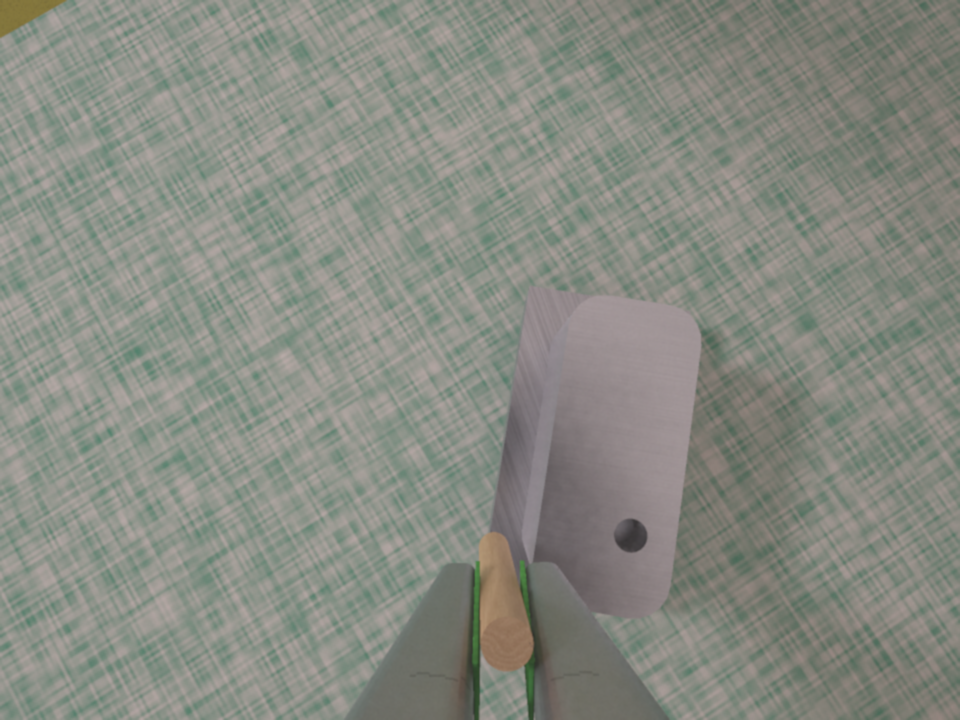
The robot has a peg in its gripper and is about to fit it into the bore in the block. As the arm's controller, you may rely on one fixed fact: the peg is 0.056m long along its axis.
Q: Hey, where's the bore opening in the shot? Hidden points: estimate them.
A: (630, 535)
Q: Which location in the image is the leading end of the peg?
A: (493, 547)
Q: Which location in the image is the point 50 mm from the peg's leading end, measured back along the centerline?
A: (504, 627)
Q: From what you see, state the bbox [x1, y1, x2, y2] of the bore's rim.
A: [614, 518, 647, 552]
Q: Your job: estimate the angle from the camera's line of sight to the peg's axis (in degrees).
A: 12°
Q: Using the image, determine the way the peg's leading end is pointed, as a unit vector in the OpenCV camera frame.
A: [-0.01, 0.10, 0.99]
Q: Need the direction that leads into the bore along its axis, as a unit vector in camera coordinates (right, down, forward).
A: [0.01, 0.11, 0.99]
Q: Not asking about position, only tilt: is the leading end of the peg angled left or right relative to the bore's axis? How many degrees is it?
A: Left, 1°
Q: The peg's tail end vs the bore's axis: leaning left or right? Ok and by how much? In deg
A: Right, 1°
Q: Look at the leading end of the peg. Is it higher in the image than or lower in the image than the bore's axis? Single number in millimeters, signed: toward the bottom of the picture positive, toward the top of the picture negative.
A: +2.3
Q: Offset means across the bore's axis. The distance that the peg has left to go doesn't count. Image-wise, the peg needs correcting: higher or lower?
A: Higher
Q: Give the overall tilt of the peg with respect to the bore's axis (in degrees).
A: 1°
